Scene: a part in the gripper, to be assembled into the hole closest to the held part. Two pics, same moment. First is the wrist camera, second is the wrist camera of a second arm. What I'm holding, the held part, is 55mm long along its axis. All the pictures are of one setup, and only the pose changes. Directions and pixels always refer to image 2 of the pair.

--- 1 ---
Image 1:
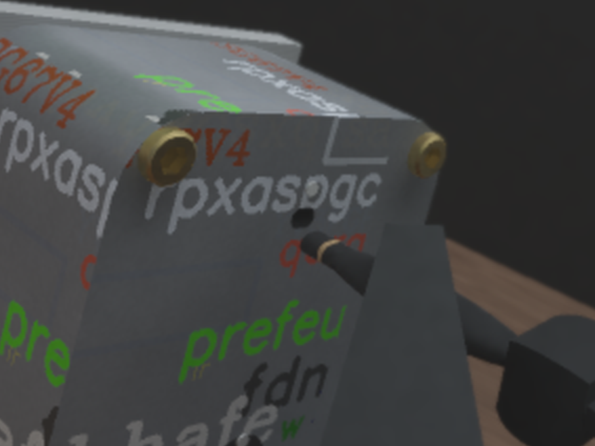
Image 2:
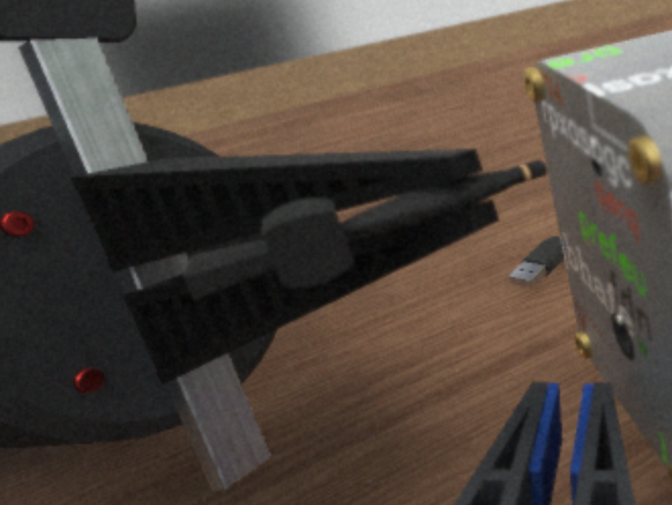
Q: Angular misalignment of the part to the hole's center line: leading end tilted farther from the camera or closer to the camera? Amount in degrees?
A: farther, 2 deg
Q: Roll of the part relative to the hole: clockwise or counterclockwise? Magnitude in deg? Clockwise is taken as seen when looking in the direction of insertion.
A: counterclockwise, 9 deg
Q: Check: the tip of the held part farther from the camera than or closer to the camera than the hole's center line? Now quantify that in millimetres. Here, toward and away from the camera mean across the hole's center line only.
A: farther, 5 mm
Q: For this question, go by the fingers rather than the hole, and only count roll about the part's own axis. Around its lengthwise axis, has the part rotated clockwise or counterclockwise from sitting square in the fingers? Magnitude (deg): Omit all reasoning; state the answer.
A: clockwise, 11 deg

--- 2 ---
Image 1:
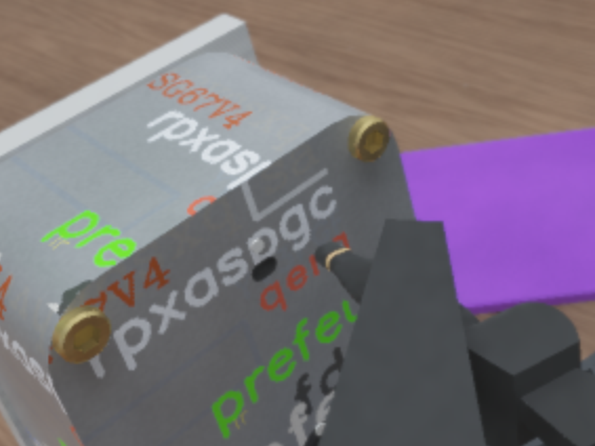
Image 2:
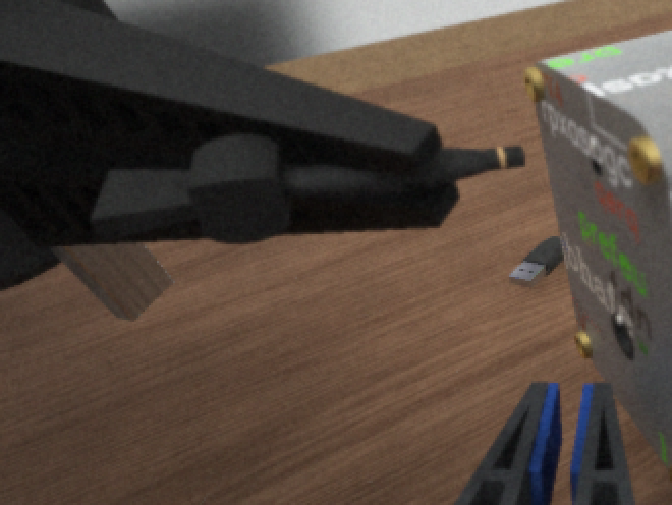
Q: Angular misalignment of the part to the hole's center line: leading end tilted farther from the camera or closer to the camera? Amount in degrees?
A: closer, 2 deg
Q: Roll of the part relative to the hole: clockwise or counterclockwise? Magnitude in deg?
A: clockwise, 14 deg
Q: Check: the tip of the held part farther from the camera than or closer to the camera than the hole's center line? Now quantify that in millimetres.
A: closer, 6 mm
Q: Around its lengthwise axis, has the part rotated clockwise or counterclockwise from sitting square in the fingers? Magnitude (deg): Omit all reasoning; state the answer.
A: counterclockwise, 1 deg

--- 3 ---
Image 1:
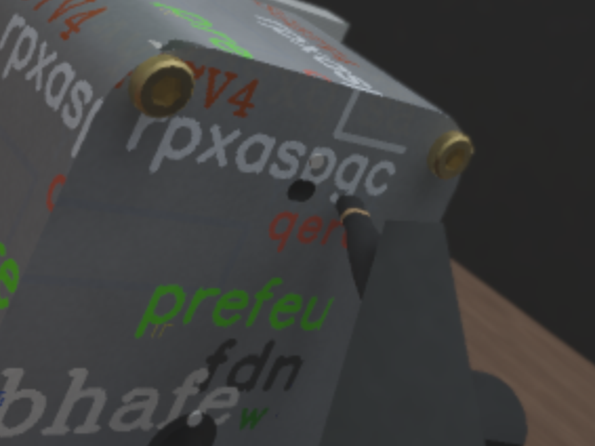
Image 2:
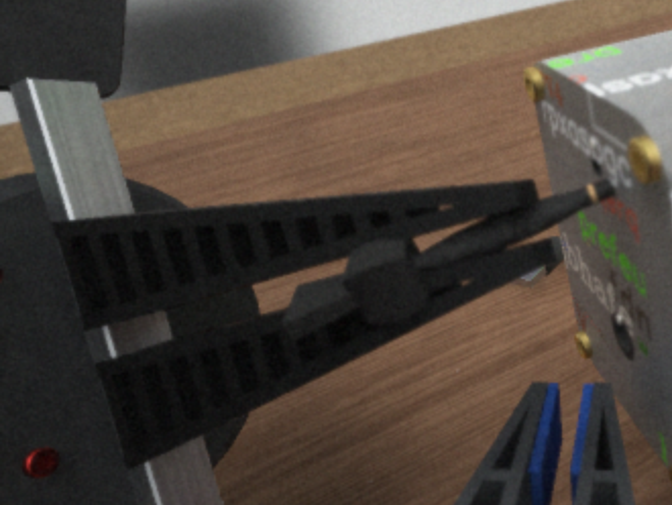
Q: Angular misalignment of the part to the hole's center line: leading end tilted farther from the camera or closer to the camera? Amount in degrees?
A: closer, 18 deg
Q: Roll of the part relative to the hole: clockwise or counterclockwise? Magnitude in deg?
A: counterclockwise, 1 deg
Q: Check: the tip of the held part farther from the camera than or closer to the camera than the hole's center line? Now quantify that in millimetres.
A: closer, 7 mm
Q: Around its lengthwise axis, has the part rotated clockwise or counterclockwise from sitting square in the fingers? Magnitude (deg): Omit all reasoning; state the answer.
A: clockwise, 28 deg
